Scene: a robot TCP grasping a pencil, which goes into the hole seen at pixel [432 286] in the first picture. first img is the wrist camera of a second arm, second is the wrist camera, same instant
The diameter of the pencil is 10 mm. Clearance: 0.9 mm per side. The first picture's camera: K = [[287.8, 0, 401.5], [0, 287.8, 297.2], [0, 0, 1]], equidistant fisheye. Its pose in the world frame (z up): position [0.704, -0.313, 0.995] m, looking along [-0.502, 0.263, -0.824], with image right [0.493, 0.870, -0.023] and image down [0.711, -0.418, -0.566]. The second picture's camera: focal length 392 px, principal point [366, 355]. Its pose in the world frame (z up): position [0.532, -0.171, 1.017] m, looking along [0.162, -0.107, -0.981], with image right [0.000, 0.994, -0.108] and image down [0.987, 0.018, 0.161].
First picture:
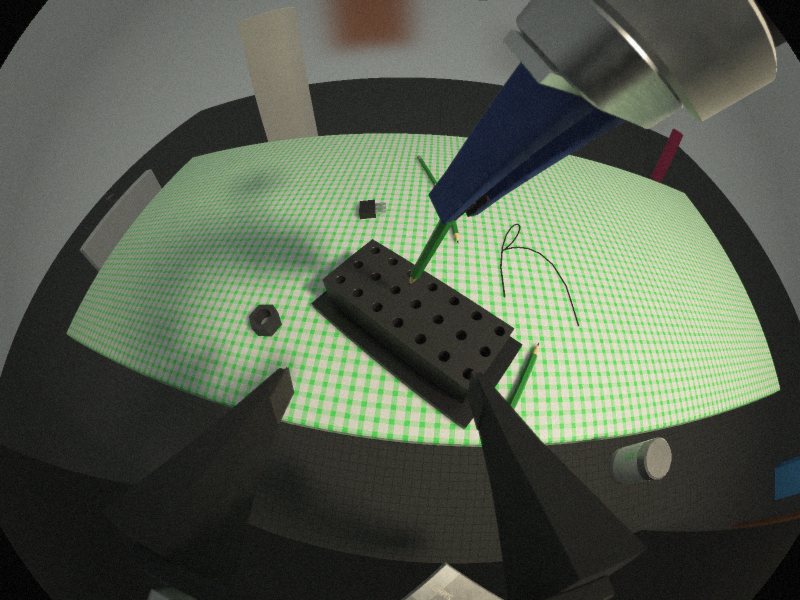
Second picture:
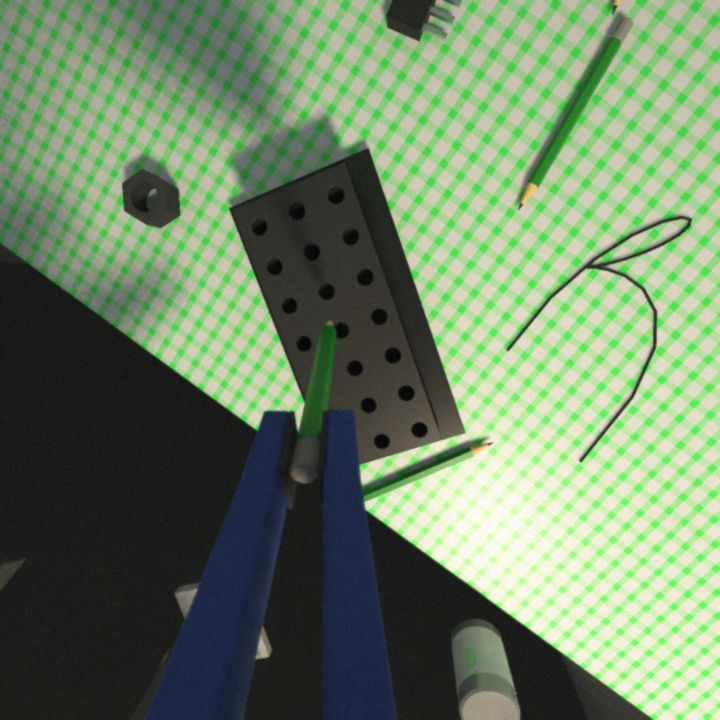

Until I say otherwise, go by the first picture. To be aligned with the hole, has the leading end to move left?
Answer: No
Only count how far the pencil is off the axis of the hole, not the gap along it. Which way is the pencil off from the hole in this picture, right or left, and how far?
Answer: Left, 24.8 mm
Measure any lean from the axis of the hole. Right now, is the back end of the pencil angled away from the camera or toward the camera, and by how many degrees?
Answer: Toward the camera, 10 degrees
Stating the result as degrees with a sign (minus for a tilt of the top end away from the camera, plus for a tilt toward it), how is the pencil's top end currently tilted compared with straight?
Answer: +10°
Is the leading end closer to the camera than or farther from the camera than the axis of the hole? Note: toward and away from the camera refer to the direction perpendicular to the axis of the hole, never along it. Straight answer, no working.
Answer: Closer
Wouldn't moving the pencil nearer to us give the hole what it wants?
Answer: No
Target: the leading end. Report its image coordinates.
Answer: [409, 284]
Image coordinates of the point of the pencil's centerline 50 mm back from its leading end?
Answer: [423, 259]
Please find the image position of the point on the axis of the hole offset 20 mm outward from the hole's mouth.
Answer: [433, 275]
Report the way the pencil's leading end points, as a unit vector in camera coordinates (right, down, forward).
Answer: [-0.23, 0.39, 0.89]
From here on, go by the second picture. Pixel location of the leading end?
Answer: [330, 320]
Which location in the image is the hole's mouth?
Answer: [379, 316]
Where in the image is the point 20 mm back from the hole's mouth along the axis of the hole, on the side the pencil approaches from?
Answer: [376, 318]
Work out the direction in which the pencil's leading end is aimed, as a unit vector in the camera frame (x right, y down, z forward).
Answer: [-0.02, -0.43, 0.90]
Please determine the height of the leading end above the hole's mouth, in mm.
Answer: 26.1 mm
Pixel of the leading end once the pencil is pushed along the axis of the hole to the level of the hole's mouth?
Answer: [337, 317]
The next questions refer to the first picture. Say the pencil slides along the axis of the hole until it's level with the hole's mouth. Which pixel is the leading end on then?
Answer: [409, 298]
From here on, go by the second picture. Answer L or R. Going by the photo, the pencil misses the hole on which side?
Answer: L
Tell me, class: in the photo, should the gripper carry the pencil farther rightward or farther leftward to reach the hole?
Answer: It should carry it farther rightward.
